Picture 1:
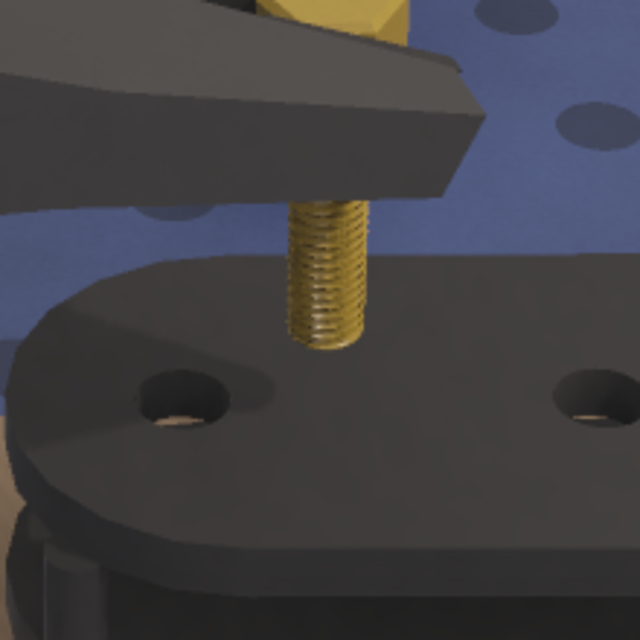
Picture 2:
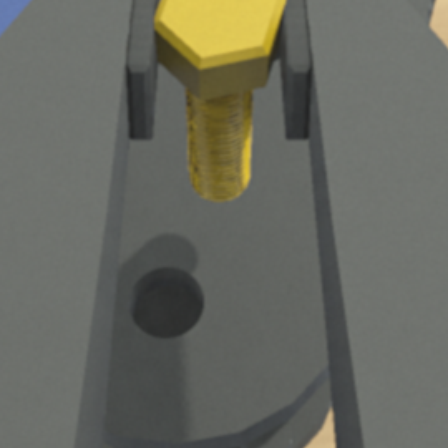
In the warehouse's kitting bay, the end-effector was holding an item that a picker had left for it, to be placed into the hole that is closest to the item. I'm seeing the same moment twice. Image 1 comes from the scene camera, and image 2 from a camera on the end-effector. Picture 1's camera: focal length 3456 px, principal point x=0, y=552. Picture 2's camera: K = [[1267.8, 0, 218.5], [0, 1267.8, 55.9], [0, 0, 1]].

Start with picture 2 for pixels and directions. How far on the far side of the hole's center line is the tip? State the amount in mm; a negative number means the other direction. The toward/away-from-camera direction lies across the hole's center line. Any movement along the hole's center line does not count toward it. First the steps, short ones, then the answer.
Picture 2: tip at x=219, y=176, hole at x=166, y=302
Picture 1: tip at x=325, y=327, hole at x=182, y=399
Let g be the gap along the axis, d the offset away from picture 2's camera, and s the offset to the right in picture 2
s ≈ 6.3 mm
In picture 2 it looks 11.2 mm out along the axis: 0.39 g + 0.92 d - 0.06 s = 11.2
In picture 1 it looks 5.8 mm out along the axis: 0.79 g + 0.26 d - 0.56 s = 5.8
Solving: g = 8.9 mm, d = 8.8 mm
Answer: 8.8

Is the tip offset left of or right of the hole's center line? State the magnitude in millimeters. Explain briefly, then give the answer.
Tip at x=219, y=176, hole at x=166, y=302
Gap along the axis ≈ 8.9 mm
Pushed straight in, it lands at x=221, y=216
Its miss has a component of 62.2 px right
Scale that way ≈ 9.82 px/mm
Offset = 62.2 / 9.82 = 6.3 mm
Answer: Right, 6.3 mm

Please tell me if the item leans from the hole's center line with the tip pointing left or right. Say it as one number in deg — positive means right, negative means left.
-1

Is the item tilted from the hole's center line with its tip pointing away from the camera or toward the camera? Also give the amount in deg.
Away, 3 degrees
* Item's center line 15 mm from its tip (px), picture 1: x=328, y=167
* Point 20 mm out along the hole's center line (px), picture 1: x=189, y=187
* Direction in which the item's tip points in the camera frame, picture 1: [0.05, 0.74, 0.67]
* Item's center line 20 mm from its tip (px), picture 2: x=219, y=74
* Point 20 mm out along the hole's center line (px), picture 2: x=153, y=212
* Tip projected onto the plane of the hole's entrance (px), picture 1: x=319, y=419

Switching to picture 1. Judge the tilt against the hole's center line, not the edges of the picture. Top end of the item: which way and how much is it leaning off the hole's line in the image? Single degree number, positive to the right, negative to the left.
-2°

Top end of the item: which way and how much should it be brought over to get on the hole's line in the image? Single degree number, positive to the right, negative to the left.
2°
